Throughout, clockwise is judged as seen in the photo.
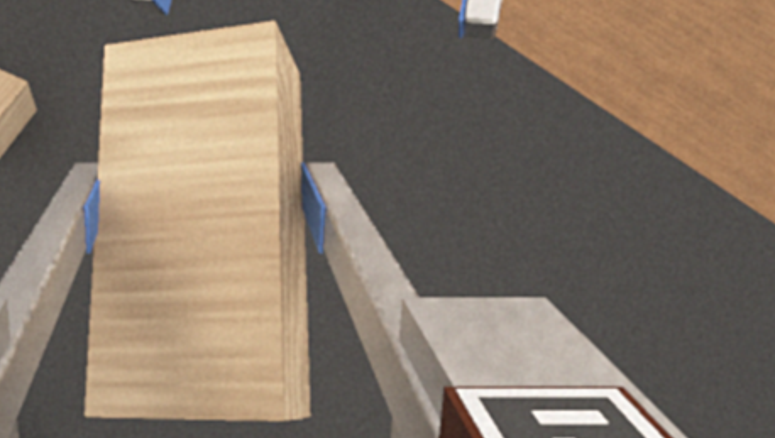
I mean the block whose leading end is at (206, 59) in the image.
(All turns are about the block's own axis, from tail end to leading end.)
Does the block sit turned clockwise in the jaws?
No
